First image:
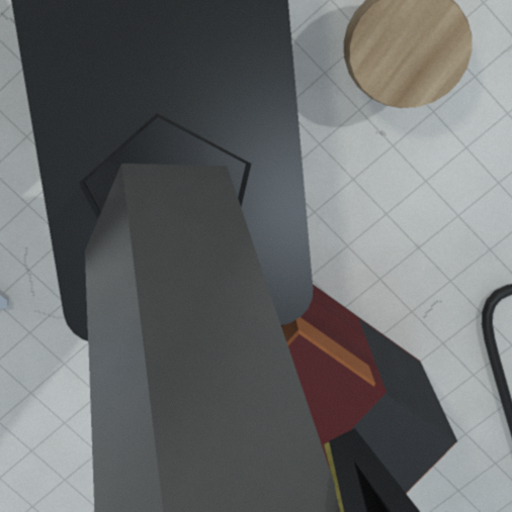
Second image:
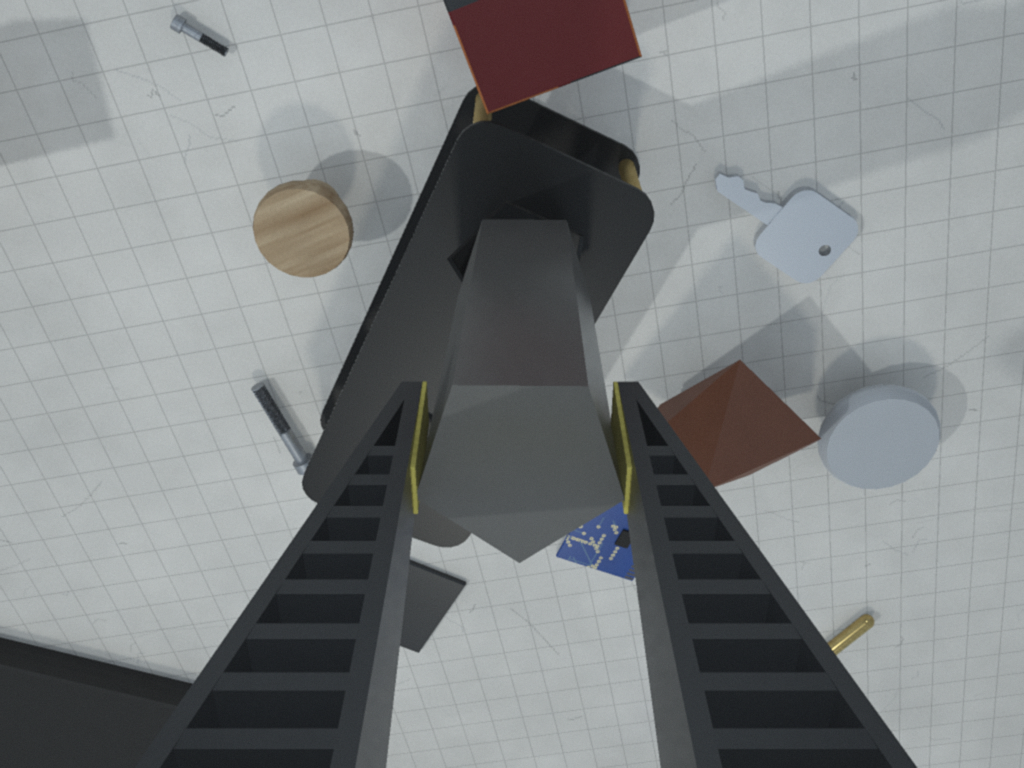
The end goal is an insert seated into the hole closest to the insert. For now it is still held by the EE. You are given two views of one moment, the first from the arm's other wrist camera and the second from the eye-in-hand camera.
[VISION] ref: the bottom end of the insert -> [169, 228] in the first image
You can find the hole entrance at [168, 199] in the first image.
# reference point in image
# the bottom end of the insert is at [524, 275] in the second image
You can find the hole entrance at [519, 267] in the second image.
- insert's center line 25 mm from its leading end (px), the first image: [181, 290]
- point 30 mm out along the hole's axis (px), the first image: [168, 253]
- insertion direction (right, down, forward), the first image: [0.01, -0.29, 0.96]
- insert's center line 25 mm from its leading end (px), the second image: [523, 304]
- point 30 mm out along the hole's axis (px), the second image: [519, 316]
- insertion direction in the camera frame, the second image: [0.00, -0.53, 0.85]
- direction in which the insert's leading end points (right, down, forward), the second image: [0.02, -0.40, 0.92]
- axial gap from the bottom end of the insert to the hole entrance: 10.3 mm
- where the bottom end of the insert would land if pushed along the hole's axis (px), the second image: [523, 259]
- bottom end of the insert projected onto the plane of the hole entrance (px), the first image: [169, 210]
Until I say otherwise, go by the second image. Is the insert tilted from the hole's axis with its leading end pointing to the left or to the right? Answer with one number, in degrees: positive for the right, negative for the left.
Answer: 1
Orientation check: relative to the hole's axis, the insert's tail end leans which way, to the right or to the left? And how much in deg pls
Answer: 1° left
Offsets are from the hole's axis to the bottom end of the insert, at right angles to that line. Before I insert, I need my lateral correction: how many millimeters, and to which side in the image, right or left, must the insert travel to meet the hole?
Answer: 1.3 mm, left
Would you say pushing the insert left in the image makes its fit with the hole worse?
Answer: No
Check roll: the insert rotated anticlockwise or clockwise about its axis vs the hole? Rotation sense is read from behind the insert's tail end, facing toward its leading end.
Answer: anticlockwise
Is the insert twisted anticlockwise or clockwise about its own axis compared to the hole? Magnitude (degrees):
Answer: 26° anticlockwise
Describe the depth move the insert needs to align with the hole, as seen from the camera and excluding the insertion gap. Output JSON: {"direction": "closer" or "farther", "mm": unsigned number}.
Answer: {"direction": "farther", "mm": 2.5}
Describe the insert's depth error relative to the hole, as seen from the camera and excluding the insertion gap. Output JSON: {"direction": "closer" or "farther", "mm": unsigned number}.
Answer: {"direction": "closer", "mm": 2.5}
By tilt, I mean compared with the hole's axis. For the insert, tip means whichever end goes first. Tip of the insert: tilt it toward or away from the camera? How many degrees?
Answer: Toward, 8°
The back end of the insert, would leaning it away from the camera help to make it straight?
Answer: Yes
